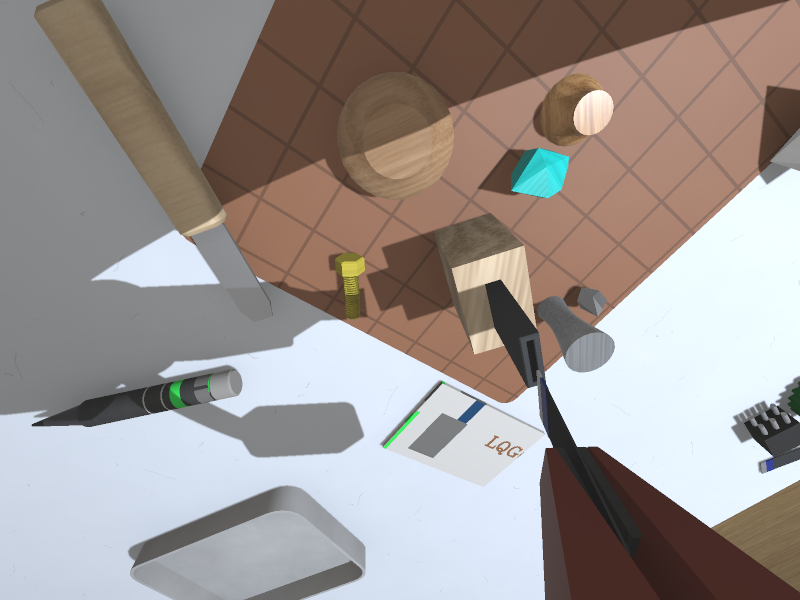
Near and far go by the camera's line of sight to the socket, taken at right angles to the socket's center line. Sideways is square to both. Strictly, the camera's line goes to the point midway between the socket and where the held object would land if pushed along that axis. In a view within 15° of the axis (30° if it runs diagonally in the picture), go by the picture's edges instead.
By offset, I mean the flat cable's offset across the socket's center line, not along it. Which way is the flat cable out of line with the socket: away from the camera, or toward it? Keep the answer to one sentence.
It is out of line away from the camera.
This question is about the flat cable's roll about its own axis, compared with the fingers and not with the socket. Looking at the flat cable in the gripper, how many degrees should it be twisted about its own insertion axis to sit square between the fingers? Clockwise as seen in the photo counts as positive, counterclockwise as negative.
9.4°
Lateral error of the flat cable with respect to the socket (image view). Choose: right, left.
Left
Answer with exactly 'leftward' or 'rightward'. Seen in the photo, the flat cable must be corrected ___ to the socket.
rightward
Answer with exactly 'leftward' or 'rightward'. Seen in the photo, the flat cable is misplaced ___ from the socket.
leftward
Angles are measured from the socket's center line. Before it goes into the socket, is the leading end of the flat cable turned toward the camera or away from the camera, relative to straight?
away
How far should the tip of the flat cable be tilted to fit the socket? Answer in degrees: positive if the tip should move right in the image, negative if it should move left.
-3.2°
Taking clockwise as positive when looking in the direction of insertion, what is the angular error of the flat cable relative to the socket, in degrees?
6.6°
